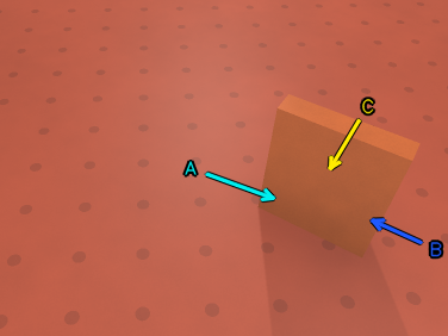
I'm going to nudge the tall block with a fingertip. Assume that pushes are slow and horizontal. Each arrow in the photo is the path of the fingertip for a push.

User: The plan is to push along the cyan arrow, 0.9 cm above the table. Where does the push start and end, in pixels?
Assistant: From (207, 174) to (273, 198)

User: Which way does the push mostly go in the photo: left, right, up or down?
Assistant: right

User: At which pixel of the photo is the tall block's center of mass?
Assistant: (327, 179)

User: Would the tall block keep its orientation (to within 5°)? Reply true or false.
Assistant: true
